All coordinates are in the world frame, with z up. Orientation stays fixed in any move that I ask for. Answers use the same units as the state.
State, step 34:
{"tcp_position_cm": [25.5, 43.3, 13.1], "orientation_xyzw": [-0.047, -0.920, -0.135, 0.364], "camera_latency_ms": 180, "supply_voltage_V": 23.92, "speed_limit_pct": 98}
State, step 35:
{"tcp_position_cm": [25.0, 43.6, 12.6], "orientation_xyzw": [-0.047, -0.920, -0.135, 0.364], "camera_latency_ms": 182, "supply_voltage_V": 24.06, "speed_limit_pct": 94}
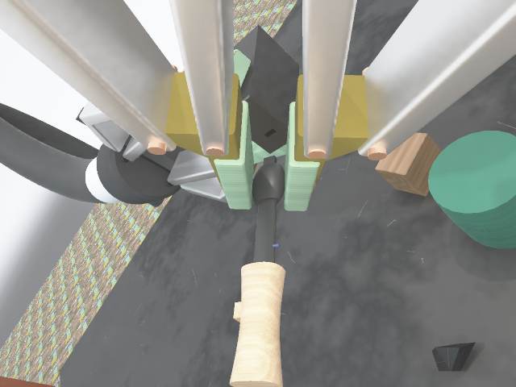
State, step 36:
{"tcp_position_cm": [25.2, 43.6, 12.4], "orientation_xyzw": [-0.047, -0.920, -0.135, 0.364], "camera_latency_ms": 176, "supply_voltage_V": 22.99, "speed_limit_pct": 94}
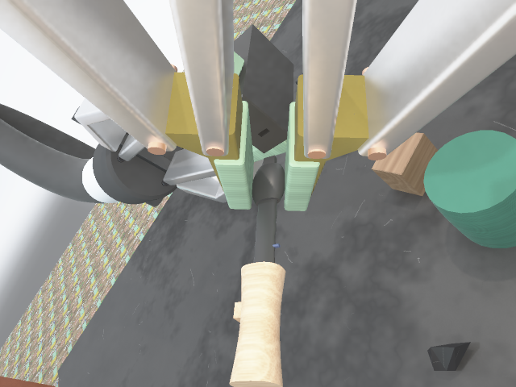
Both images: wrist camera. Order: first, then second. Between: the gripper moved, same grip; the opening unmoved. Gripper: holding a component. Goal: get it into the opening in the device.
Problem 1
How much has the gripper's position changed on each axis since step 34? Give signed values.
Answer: [-0.3, 0.3, -0.7]
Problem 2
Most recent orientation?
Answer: [-0.047, -0.920, -0.135, 0.364]
